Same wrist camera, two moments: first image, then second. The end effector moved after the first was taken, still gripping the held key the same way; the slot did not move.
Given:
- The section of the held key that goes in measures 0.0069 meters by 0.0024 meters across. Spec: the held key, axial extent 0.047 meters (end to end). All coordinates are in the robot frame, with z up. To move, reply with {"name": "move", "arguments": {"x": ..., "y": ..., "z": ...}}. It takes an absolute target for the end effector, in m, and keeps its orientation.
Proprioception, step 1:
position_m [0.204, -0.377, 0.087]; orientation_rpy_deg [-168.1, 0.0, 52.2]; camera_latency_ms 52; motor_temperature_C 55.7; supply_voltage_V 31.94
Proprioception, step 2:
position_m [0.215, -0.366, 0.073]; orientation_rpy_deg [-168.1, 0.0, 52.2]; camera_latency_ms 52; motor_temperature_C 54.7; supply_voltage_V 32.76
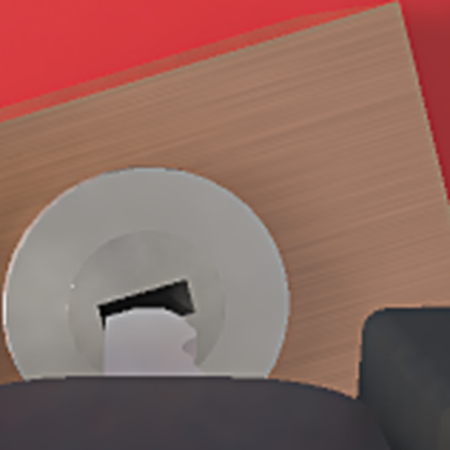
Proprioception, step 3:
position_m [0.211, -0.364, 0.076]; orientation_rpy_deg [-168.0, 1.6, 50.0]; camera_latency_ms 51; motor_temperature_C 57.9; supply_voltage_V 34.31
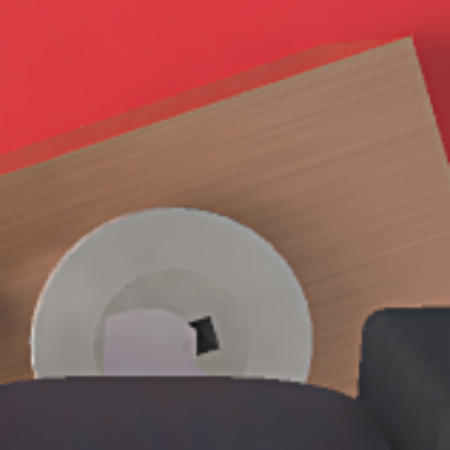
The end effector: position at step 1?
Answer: [0.204, -0.377, 0.087]

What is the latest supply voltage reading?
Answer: 34.31 V
